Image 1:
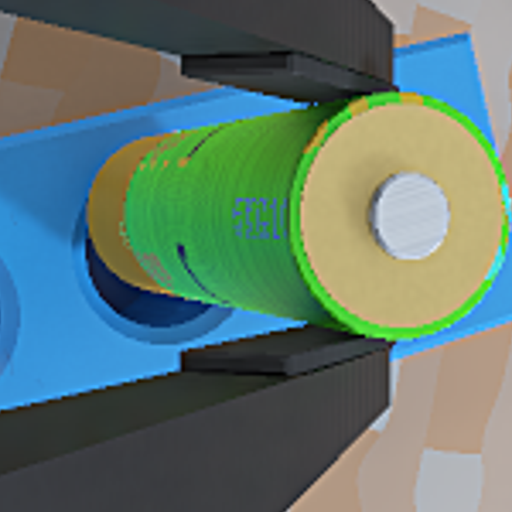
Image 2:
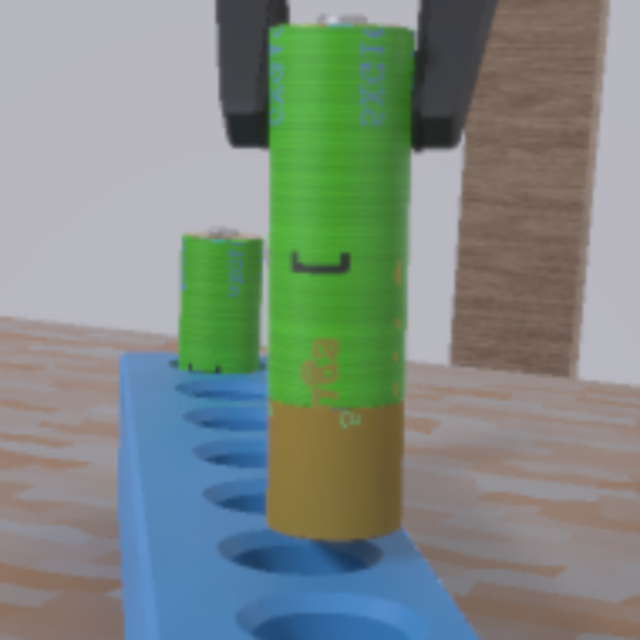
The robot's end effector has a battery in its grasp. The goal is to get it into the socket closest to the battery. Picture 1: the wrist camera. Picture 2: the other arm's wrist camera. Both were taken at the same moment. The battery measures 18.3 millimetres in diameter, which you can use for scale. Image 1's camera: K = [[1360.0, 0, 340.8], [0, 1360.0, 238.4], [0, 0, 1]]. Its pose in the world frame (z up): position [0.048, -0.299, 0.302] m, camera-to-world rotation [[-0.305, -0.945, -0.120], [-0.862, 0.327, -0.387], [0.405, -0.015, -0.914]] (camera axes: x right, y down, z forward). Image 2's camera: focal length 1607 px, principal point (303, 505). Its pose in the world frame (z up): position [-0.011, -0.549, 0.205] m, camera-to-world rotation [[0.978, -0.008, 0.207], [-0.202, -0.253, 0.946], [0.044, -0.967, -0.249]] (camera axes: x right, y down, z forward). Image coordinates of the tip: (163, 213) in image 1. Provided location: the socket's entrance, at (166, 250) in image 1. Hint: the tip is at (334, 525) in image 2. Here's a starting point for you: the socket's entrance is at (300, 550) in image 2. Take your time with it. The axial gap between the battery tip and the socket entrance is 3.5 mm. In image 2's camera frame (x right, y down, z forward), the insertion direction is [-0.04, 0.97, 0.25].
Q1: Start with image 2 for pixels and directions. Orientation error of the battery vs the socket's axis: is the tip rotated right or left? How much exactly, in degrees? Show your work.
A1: Tip at (334, 525)
50 mm back along its center line: (340, 148)
If it were straight, that would be at (353, 149)
The difference has a component of 12.9 px left
At about 7.79 px/mm, that's 12.9 / 7.79 = 1.7 mm
Its tail end leans asin(1.7 / 50) = 2° that way, so its tip points right
Final answer: Right, 2°
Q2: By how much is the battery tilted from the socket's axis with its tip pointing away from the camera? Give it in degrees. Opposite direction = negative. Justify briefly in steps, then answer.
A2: If it were straight, the battery would be seen about 75° from end-on
It's seen about 76° from end-on
Its tail end leans 76 - 75 = 1° farther from the camera, so its tip points closer to the camera
Final answer: -1
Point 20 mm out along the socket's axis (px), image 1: (220, 248)
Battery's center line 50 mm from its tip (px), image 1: (326, 215)
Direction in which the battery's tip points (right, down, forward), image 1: [-0.39, -0.02, 0.92]
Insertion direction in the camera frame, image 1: [-0.41, 0.02, 0.91]
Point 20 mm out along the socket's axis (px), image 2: (307, 406)
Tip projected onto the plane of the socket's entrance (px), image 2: (332, 550)
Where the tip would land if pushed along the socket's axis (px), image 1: (155, 214)
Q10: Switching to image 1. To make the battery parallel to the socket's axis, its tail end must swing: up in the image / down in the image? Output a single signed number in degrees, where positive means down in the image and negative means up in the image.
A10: -2
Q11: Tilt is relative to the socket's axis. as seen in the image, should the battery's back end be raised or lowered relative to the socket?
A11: it should be raised.
